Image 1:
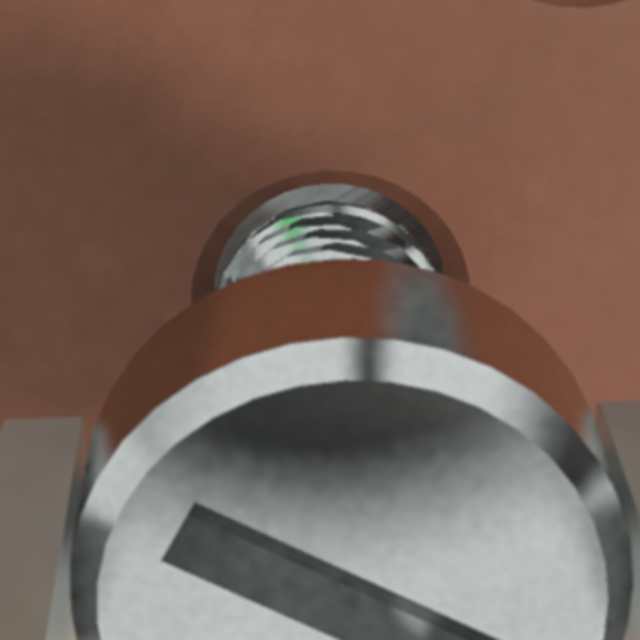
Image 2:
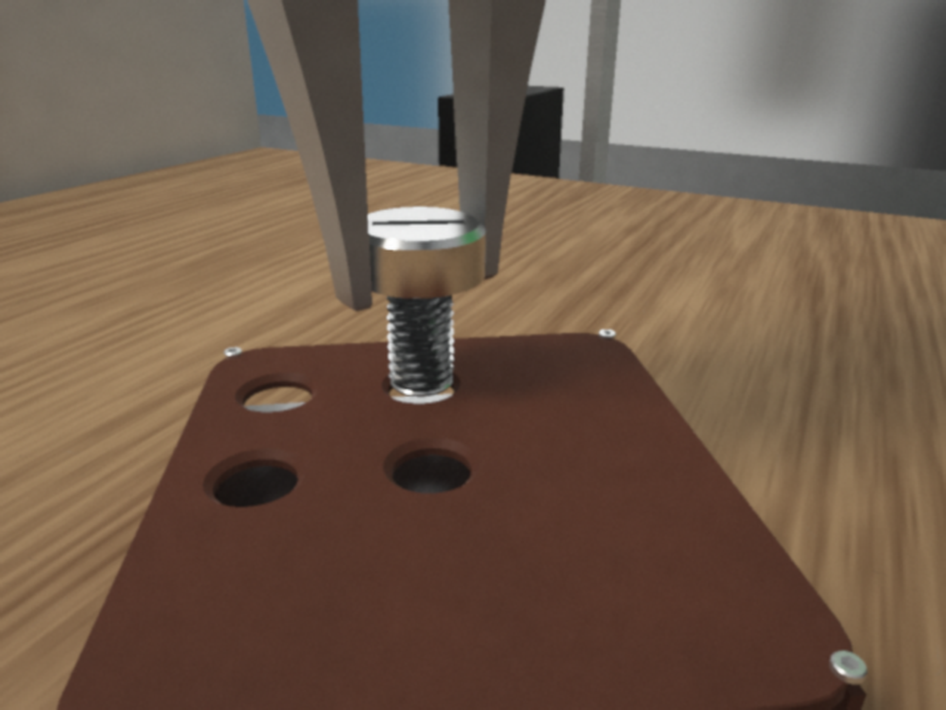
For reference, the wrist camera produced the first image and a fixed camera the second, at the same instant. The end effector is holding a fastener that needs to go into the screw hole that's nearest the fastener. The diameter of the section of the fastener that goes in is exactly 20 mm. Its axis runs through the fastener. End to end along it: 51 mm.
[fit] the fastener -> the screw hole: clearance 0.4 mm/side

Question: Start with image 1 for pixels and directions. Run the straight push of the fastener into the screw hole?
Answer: Yes. It's lined up and straight, so guide it straight in.
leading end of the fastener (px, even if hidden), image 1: (329, 301)
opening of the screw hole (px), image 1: (330, 301)
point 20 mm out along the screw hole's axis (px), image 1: (339, 404)
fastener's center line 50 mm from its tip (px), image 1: (351, 601)
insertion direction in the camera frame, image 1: [-0.01, -0.41, 0.91]
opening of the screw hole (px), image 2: (421, 383)
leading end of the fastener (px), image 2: (421, 382)
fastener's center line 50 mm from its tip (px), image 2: (418, 226)
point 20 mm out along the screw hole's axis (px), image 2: (419, 324)
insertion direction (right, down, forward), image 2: [0.00, 0.90, 0.44]
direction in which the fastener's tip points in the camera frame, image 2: [-0.02, 0.90, 0.44]
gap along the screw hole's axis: 0.3 mm
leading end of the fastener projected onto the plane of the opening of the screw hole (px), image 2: (421, 383)
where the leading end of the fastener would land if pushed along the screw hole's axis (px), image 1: (329, 300)
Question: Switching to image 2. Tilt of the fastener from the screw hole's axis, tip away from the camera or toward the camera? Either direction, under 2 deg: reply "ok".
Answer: ok
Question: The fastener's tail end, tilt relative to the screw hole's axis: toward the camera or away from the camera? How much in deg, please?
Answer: 0 deg
